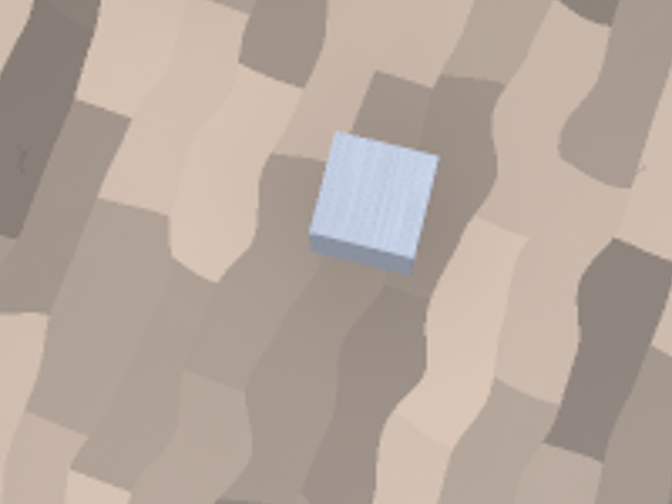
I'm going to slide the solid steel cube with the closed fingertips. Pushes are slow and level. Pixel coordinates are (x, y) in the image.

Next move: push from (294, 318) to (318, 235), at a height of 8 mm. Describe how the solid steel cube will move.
It slides, and turns clockwise by about 30° (seen from above).
